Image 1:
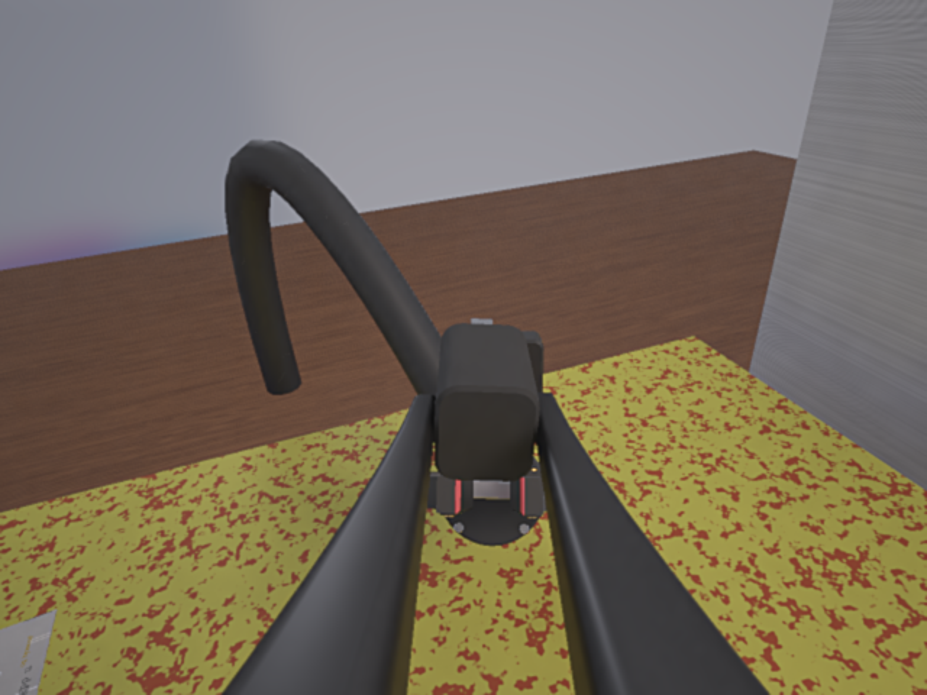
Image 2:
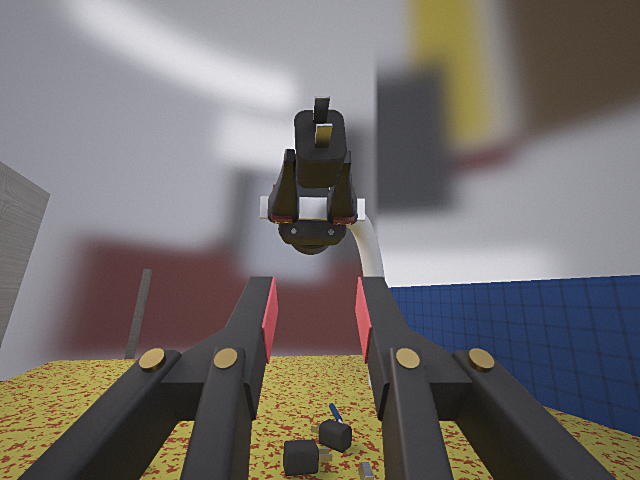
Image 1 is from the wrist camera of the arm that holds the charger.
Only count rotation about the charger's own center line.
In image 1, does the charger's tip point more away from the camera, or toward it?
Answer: Away
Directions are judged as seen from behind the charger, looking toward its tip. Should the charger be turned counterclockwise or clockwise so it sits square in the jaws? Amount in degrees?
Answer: 5° counterclockwise
